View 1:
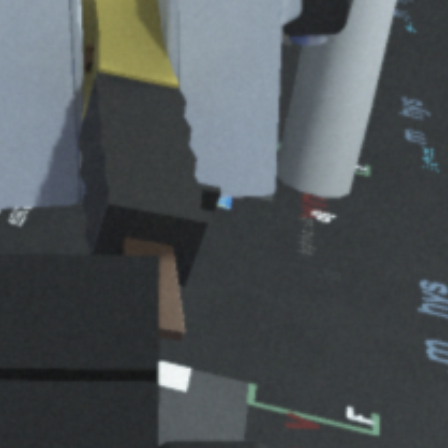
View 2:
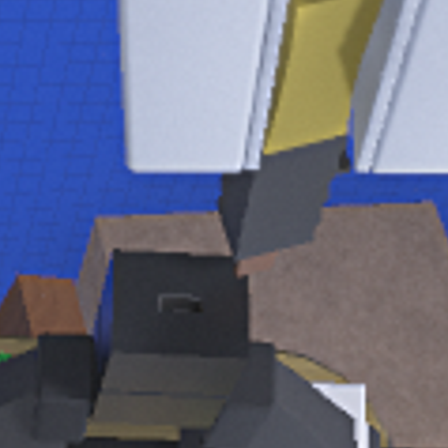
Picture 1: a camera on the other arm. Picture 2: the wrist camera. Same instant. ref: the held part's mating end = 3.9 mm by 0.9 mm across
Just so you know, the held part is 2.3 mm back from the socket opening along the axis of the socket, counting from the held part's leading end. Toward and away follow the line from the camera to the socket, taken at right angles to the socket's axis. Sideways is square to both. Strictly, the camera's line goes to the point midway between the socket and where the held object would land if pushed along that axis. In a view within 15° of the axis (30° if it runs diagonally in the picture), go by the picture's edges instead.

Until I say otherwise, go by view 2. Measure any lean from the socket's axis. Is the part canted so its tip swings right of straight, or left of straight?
Right
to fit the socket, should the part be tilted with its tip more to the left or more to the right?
left
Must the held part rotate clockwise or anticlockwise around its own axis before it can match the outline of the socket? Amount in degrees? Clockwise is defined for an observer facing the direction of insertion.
16° clockwise
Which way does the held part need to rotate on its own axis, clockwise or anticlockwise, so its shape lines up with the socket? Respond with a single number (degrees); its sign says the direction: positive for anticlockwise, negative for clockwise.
-16
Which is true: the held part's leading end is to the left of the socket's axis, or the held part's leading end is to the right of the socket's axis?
Right
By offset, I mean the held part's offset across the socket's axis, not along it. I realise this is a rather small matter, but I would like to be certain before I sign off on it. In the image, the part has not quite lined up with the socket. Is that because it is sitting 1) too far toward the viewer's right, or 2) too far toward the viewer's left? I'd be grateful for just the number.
1
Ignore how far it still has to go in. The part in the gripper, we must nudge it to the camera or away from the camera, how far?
To the camera, 6 mm.
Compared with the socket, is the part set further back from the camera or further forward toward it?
Further back
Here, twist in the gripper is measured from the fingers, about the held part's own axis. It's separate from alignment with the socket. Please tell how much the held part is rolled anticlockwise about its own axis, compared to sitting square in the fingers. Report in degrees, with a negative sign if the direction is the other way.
16
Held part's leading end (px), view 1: (158, 332)
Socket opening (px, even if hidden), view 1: (57, 319)
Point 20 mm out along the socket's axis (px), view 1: (72, 153)
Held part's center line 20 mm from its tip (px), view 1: (138, 174)
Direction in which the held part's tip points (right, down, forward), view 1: [0.08, 0.72, -0.69]
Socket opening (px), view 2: (181, 303)
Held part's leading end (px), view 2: (252, 269)
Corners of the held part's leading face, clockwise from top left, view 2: (233, 270), (269, 260), (272, 268), (235, 277)
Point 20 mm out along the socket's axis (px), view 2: (216, 214)
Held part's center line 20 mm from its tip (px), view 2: (278, 170)
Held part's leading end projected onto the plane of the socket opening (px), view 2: (248, 278)
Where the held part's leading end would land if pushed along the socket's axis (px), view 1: (158, 353)
